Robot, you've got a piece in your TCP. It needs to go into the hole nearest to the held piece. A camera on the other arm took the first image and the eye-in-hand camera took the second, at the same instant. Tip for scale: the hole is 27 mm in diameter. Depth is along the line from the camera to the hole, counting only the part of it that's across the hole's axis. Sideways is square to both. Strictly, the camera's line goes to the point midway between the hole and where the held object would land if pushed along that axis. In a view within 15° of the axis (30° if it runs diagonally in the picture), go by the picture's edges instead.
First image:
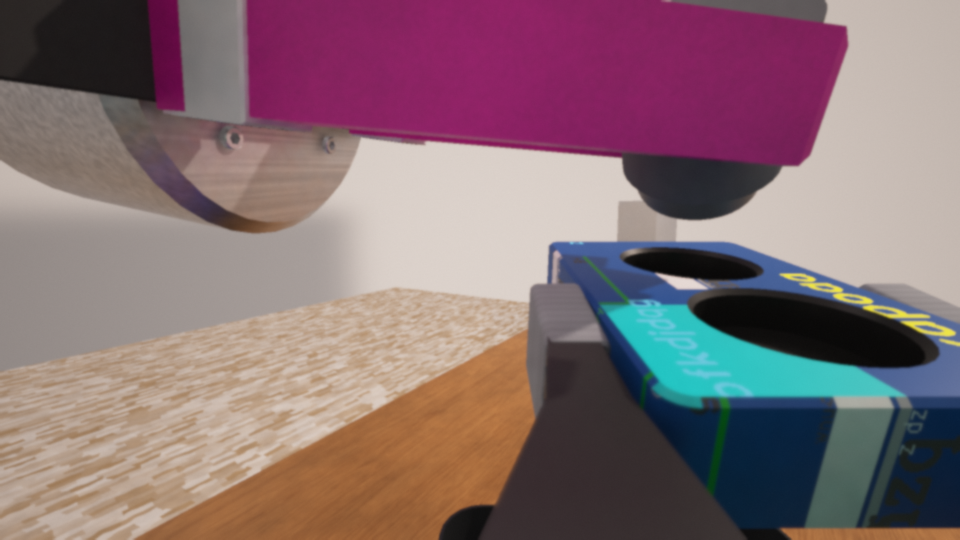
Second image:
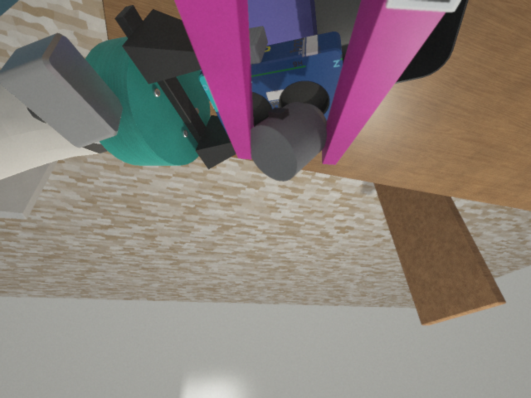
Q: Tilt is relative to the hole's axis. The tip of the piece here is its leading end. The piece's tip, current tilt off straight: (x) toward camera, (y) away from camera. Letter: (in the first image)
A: y
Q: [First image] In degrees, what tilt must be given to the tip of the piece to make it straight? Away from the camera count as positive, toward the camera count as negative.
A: -34°
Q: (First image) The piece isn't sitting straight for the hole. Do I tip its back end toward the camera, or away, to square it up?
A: Away
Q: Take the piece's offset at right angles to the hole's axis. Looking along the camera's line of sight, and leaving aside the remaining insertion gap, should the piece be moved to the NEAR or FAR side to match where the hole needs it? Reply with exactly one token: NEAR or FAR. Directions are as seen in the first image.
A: NEAR
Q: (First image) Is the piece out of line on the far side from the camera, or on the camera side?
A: On the far side from the camera, 3.2 mm.
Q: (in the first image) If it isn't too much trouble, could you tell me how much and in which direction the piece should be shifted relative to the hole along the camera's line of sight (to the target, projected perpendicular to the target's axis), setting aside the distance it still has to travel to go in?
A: 3.2 mm toward the camera
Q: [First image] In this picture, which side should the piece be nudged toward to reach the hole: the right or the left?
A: It should be nudged toward the right.
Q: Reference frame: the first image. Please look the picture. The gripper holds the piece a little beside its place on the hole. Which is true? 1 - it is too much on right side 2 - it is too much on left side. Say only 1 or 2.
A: 2
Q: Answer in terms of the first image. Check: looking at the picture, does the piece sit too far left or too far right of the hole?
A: Too far left
